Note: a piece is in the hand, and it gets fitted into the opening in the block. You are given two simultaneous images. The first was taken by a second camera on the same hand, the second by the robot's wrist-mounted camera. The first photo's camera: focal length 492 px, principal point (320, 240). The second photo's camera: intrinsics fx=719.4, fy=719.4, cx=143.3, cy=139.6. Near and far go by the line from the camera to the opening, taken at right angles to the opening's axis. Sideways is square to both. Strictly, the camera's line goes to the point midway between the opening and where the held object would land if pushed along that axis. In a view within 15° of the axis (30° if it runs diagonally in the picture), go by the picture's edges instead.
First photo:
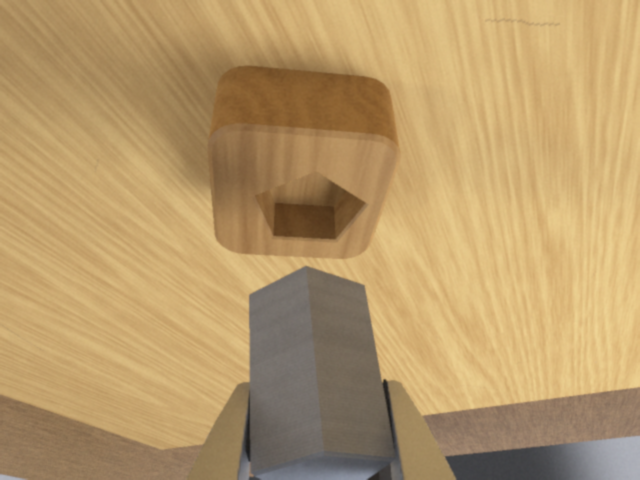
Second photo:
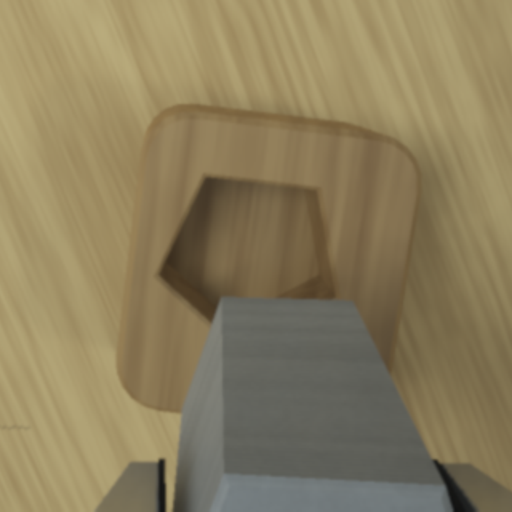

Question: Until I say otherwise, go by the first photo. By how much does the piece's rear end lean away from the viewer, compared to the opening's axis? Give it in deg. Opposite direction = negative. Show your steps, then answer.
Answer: Leading end at (307, 297)
30 mm back along its center line: (317, 404)
If it were straight, that would be at (307, 406)
The difference has a component of 1.5 px toward the viewer
At about 1.29 px/mm, that's 1.5 / 1.29 = 1.2 mm
Its rear end leans asin(1.2 / 30) = 2° that way, so its leading end points away from the viewer
Final answer: -2
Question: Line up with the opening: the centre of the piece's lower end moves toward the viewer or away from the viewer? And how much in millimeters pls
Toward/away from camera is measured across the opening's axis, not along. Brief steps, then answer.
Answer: The first photo: leading end at (307, 297), opening at (309, 212)
The second photo: leading end at (284, 379), opening at (251, 259)
Let g be the gap along the axis, d the offset away from the first photo's camera, and s the offset to the right in the first photo
s ≈ -0.7 mm
In the first photo it looks 23.5 mm out along the axis: 0.78 g + 0.63 d = 23.5
In the second photo it looks 18.5 mm out along the axis: 0.3 g - 0.86 d - 0.41 s = 18.5
Solving: g = 36.9 mm, d = -8.3 mm
Final answer: Away, 8.3 mm
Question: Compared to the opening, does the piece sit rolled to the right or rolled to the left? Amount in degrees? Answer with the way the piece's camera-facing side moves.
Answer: Left, 7°
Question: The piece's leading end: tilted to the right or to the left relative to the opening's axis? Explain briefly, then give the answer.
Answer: Leading end at (307, 297)
30 mm back along its center line: (317, 404)
If it were straight, that would be at (307, 406)
The difference has a component of 9.5 px to the right
At about 4.15 px/mm, that's 9.5 / 4.15 = 2.3 mm
Its rear end leans asin(2.3 / 30) = 4° that way, so its leading end points to the left
Final answer: Left
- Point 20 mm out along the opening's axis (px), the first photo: (309, 262)
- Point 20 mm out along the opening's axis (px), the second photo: (265, 290)
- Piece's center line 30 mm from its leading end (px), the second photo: (308, 507)
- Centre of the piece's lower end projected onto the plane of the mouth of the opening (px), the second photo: (253, 299)
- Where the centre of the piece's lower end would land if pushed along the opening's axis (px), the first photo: (306, 196)
